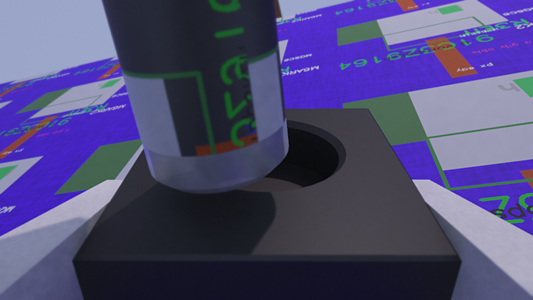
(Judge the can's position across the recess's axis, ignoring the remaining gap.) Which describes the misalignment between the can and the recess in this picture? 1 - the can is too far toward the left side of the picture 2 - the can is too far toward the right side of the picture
1
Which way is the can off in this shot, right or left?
It's off to the left.
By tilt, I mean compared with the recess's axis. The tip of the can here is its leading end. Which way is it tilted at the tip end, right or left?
right
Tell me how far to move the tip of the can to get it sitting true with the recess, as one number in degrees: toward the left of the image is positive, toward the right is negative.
6°
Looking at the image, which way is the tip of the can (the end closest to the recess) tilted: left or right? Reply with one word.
right
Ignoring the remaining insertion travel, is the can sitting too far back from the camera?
No.
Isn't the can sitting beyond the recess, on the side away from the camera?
No
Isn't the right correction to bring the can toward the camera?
No
